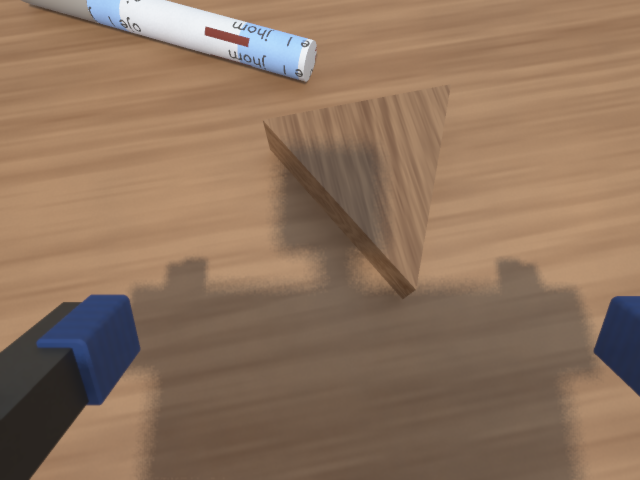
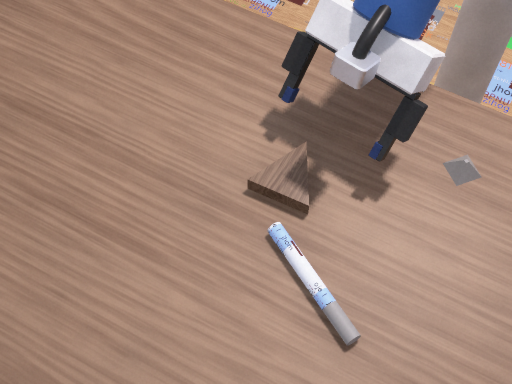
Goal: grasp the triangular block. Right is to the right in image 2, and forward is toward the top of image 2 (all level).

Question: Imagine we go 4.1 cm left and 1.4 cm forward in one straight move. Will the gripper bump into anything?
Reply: No
